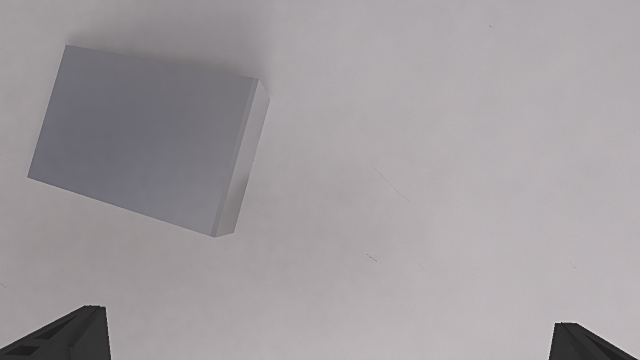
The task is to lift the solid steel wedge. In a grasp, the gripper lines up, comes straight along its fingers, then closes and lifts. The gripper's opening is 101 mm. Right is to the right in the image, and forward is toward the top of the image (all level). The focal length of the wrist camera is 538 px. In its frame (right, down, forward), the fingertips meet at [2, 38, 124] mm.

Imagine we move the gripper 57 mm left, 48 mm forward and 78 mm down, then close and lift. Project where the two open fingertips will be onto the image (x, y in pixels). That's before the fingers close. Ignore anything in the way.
[48, 161] and [311, 169]

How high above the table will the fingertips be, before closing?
26 mm

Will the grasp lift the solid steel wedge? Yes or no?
No

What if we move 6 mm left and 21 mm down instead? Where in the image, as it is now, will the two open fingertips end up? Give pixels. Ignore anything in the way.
[121, 318] and [495, 332]
